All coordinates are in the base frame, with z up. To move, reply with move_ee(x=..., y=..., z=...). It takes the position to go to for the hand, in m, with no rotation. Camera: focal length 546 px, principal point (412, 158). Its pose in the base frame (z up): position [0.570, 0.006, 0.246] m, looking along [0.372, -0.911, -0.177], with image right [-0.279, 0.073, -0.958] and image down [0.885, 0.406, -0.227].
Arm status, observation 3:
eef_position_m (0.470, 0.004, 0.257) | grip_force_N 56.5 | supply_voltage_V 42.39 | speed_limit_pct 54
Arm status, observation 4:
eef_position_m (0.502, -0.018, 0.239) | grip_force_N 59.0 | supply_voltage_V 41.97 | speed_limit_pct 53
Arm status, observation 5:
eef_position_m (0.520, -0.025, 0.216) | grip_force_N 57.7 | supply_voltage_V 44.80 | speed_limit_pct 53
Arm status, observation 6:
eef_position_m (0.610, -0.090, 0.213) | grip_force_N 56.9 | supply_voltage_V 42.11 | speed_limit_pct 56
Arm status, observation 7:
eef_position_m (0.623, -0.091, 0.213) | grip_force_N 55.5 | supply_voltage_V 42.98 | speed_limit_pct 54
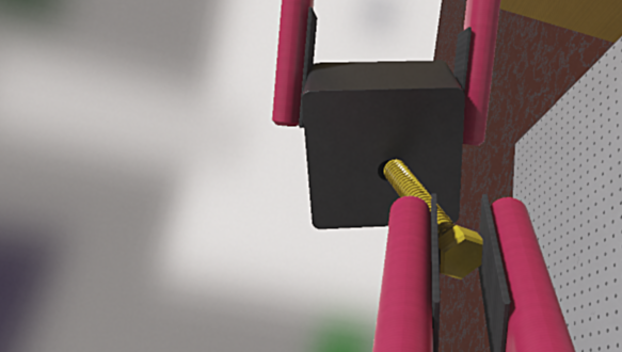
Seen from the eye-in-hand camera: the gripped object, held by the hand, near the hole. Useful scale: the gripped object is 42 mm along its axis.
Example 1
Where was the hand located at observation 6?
(0.610, -0.090, 0.213)
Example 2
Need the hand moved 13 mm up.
move_ee(x=0.623, y=-0.091, z=0.226)
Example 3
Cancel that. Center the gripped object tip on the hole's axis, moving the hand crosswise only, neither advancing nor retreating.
move_ee(x=0.626, y=-0.091, z=0.213)
